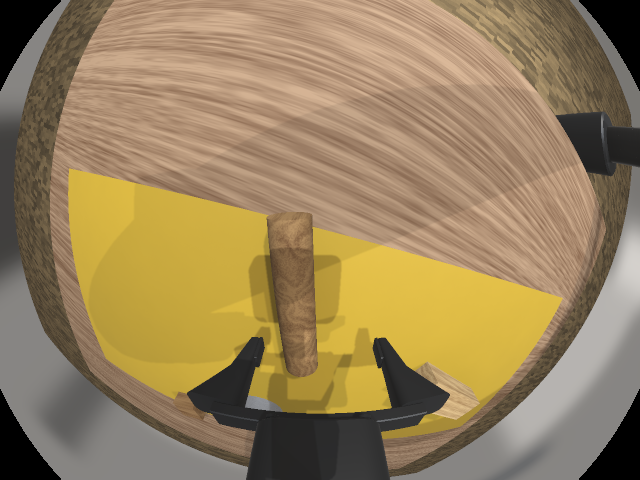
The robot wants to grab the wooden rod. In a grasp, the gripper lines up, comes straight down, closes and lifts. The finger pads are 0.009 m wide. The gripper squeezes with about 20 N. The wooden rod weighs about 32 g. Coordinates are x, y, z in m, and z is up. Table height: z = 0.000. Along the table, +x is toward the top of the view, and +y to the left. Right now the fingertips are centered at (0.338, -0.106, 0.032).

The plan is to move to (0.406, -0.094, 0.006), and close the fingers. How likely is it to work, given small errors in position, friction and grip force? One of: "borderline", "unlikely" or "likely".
likely

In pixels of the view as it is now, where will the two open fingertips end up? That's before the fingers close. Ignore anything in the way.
(242, 218) and (354, 218)

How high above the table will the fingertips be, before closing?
0.006 m
